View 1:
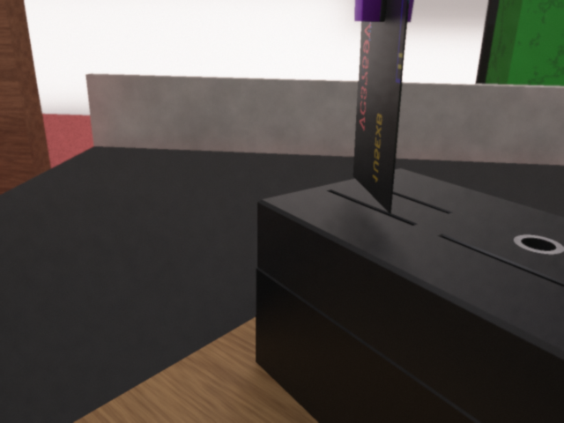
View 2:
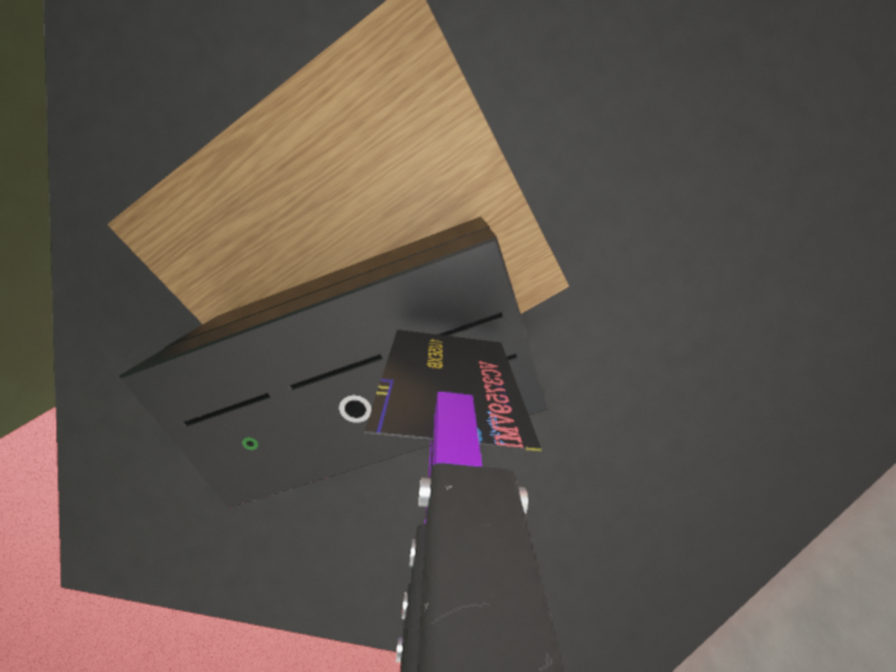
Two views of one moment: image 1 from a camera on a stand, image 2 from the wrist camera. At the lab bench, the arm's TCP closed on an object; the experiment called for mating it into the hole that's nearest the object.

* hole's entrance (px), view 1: (368, 205)
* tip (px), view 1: (369, 193)
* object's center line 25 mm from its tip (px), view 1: (373, 141)
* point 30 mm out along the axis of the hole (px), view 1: (373, 144)
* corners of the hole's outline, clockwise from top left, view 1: (327, 190), (331, 190), (416, 223), (412, 225)
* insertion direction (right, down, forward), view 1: [-0.02, 0.93, 0.36]
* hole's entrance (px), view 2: (452, 332)
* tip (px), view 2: (449, 336)
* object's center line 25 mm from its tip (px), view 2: (450, 356)
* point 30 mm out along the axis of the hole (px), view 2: (453, 357)
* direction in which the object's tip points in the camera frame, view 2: [-0.04, -0.38, 0.93]
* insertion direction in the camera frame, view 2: [-0.03, -0.40, 0.92]
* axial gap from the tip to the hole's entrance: 7.1 mm
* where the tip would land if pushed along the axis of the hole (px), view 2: (449, 331)
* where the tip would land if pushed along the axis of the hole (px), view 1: (368, 207)
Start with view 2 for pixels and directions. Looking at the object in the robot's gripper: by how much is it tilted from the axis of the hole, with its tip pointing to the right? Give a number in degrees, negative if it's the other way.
-1
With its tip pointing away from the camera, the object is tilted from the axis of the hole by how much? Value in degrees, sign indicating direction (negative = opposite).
1
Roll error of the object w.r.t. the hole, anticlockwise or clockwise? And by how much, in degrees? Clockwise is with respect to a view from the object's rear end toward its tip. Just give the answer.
28° clockwise
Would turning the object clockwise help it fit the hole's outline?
No.
